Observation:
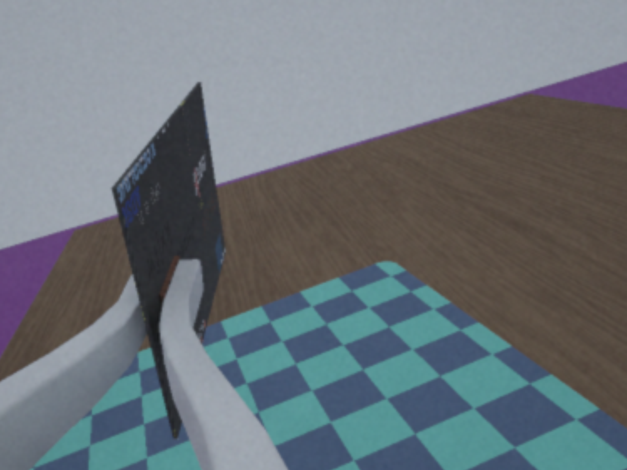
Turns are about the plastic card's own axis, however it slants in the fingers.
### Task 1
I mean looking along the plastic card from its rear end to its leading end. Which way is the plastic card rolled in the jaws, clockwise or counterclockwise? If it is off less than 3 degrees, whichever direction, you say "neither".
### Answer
Counterclockwise

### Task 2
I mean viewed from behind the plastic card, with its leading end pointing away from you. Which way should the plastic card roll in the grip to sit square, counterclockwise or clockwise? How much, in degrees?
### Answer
3.7 degrees clockwise

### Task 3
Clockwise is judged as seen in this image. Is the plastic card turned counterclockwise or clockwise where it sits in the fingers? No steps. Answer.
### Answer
Counterclockwise

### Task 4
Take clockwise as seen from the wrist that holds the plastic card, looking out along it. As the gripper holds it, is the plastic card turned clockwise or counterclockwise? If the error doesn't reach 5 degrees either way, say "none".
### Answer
none

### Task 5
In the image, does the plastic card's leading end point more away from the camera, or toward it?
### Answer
Away
